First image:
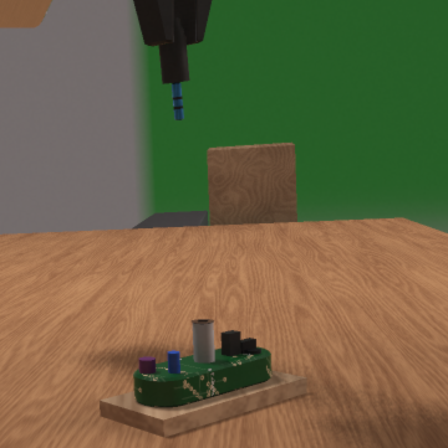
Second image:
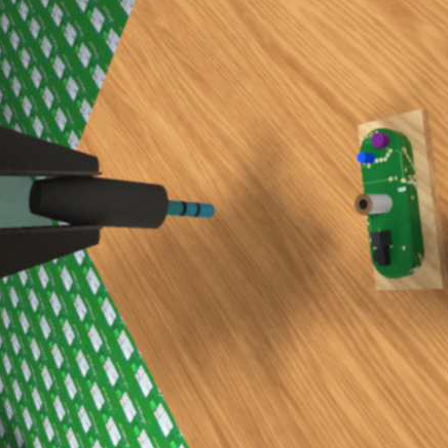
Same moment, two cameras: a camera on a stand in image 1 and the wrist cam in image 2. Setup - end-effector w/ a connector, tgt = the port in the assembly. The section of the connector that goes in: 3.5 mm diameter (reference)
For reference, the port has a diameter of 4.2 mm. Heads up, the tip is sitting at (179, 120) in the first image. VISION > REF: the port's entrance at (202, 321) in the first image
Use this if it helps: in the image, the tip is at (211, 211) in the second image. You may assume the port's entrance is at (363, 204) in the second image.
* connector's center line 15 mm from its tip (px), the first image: (175, 79)
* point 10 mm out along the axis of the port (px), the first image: (201, 294)
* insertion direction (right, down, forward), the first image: [0.06, 0.99, 0.09]
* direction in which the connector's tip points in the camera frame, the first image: [0.13, 0.97, 0.19]
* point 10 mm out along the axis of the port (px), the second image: (347, 205)
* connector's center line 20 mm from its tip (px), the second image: (128, 204)
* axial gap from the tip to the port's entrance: 75.1 mm
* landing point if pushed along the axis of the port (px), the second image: (380, 203)
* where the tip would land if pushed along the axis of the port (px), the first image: (188, 318)
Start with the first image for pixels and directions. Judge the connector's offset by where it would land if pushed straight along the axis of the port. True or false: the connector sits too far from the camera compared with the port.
True
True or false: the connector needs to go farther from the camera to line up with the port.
False
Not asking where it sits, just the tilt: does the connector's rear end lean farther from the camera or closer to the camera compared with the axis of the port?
closer
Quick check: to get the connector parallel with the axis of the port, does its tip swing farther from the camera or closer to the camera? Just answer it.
closer
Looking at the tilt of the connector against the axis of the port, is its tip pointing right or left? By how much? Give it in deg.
3 degrees right
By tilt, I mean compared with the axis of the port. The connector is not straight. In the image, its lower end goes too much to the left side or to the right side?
right
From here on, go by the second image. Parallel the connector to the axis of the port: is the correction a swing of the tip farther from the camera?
yes
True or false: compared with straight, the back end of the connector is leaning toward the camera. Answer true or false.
false
